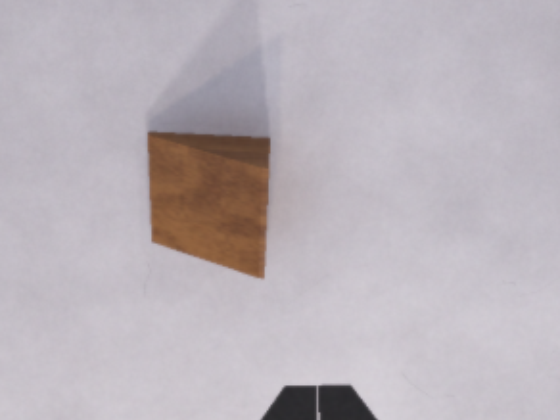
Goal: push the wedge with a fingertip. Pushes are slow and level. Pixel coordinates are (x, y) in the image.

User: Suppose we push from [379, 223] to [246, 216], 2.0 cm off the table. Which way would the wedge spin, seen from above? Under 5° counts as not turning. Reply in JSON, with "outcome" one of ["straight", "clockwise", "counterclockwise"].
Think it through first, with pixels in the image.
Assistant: In the image, it goes mostly left.
The center of mass is at [223, 201]. Projected to the push's height, it's at [221, 216].
The push's line passes through the center of mass.
Pushing left, through the center of mass, slides it with almost no turn.
Answer: {"outcome": "straight"}
